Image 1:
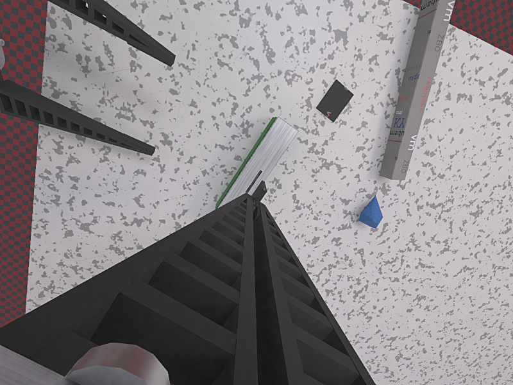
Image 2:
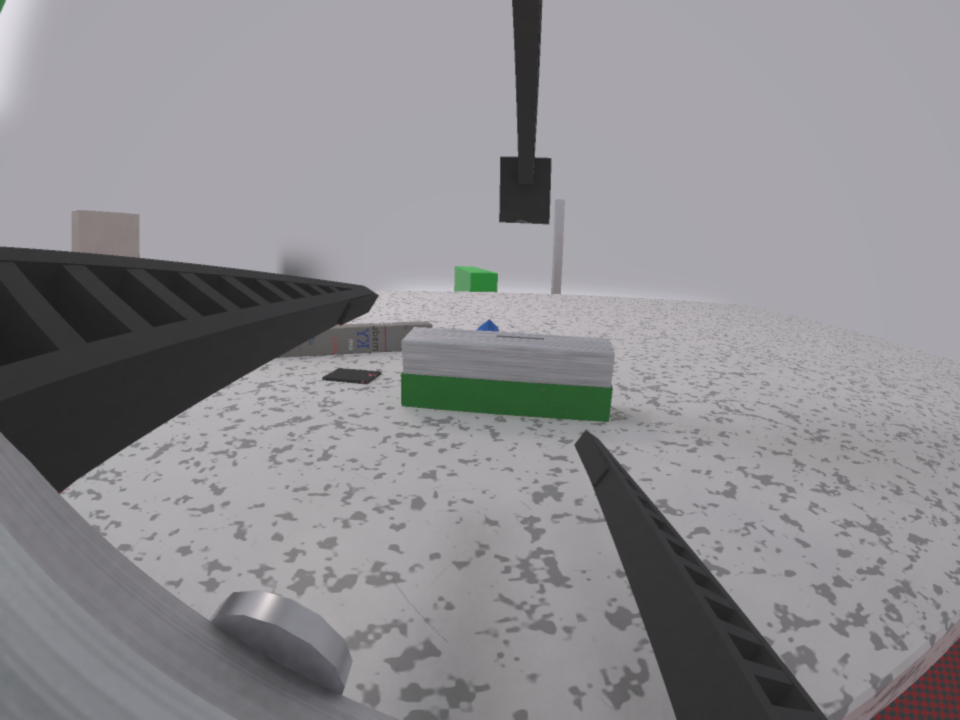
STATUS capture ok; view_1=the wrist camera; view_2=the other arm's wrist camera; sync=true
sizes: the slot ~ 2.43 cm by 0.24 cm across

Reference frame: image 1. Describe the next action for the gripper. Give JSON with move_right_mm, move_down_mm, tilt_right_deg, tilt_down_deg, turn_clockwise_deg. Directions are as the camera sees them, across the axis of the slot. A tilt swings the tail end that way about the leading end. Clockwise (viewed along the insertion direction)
{"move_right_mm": 0.0, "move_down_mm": 0.0, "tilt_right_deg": 0, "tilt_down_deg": 0, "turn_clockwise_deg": 0}
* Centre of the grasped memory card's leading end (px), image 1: (253, 195)
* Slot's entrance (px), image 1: (253, 181)
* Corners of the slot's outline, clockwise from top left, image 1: (260, 169), (262, 171), (247, 193), (245, 191)
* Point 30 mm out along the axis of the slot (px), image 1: (253, 187)
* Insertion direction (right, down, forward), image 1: [0.01, -0.22, 0.98]
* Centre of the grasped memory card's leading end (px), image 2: (524, 223)
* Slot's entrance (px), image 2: (520, 337)
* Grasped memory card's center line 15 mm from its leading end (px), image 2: (525, 192)
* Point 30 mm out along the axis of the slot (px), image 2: (522, 279)
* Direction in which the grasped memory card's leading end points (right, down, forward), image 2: [-0.01, 0.93, 0.37]
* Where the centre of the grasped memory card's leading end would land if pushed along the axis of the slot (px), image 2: (520, 337)
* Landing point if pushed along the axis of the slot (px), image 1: (253, 181)
